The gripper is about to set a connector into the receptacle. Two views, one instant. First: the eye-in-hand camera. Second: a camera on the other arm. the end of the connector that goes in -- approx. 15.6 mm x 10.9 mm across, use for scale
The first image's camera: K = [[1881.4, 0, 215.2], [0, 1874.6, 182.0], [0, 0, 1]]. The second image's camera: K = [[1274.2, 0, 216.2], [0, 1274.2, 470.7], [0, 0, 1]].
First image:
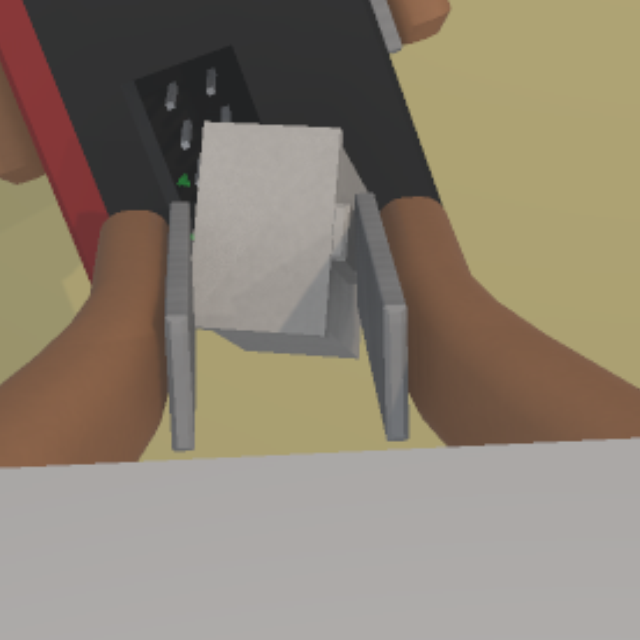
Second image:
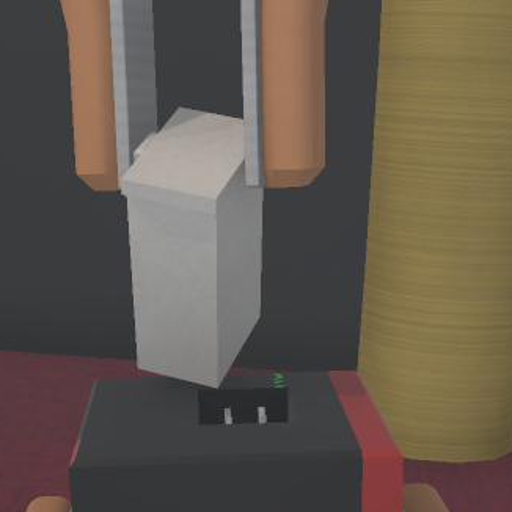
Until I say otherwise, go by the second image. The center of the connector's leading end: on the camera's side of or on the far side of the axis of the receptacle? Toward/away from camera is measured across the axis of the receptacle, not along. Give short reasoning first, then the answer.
The second image: tip at (200, 343), receptacle at (245, 405)
The first image: tip at (308, 274), receptacle at (205, 141)
Let g be the gap along the axis, d the offset away from the second image's camera, and s the offset to the right in the second image
s ≈ -5.4 mm
In the second image it looks 8.2 mm out along the axis: 0.97 g + 0.26 d = 8.2
In the first image it looks 12.1 mm out along the axis: 0.23 g + 0.89 d + 0.39 s = 12.1
Solving: g = 4.5 mm, d = 14.8 mm
=> Far side
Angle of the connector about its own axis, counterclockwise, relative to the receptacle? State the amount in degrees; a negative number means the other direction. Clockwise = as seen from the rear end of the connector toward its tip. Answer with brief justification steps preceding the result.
Across its tip, its midline runs from (161, 334) to (239, 353)
Matched to the receptacle, that would run from (158, 344) to (242, 342)
So it's rolled about 23° clockwise
=> -23
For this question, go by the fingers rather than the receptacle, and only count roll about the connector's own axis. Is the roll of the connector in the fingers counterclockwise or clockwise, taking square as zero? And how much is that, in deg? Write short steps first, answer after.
Across its tip, its midline runs from (161, 334) to (239, 353)
Square in the fingers, that would run from (160, 337) to (241, 349)
So it's rolled about 8° clockwise
=> Clockwise, 8°
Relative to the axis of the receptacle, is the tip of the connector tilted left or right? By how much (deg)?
Left, 1°
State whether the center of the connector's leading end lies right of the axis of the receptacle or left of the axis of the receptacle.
Left
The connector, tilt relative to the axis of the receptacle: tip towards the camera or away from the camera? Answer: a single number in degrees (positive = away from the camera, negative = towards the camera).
27
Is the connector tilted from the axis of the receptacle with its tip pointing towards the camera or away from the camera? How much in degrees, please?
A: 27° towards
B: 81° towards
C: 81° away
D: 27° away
D
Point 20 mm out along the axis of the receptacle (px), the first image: (201, 194)
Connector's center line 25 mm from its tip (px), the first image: (269, 233)
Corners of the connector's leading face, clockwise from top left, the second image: (184, 300), (260, 318), (217, 390), (138, 370)
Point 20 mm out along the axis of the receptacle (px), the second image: (241, 238)
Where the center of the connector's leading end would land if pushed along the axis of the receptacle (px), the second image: (201, 377)
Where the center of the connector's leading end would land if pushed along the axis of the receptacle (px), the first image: (306, 260)
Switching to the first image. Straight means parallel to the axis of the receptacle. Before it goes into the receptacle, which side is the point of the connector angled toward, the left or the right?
It's angled toward the right.
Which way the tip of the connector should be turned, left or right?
It should be turned to the left.
